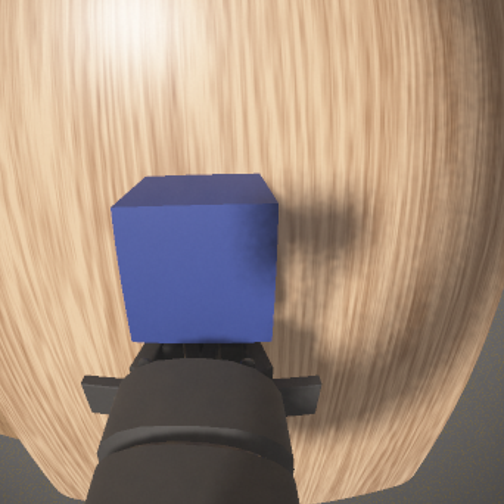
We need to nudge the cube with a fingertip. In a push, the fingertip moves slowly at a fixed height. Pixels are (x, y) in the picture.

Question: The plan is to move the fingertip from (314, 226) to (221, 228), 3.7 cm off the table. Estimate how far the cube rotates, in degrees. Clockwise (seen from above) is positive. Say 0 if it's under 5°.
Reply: -20
